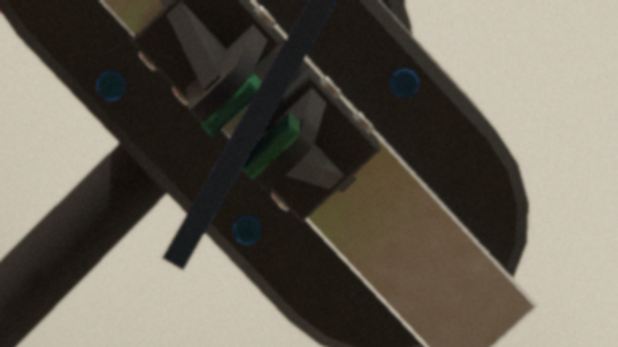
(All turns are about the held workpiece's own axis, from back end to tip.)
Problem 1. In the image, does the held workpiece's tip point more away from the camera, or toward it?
toward
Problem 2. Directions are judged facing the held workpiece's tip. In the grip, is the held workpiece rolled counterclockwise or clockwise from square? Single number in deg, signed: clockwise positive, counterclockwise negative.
-17
